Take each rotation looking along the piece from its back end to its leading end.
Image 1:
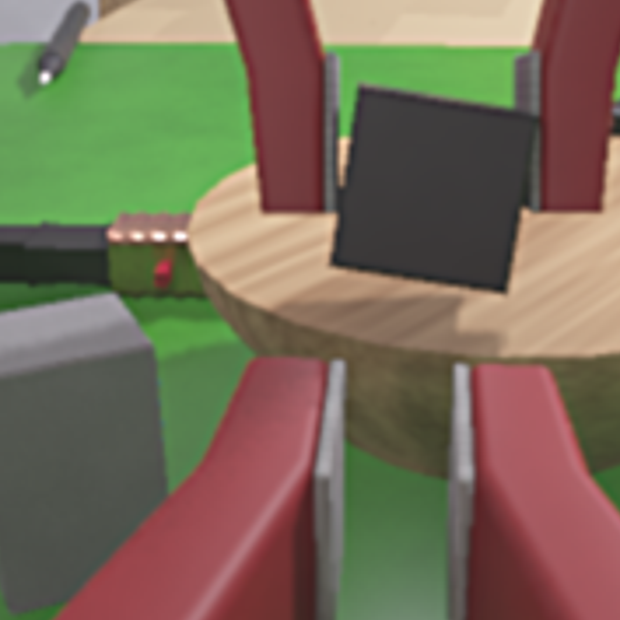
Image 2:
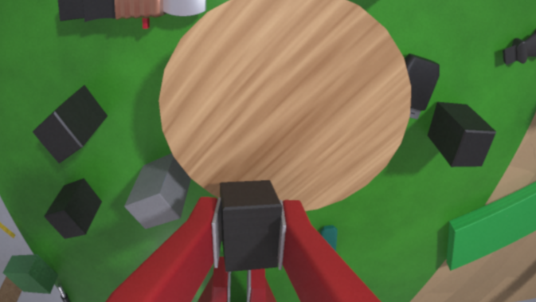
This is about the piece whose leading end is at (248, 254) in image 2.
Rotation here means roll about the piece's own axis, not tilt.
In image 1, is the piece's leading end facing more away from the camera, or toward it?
toward
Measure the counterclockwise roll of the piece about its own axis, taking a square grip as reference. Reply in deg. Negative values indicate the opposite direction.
10
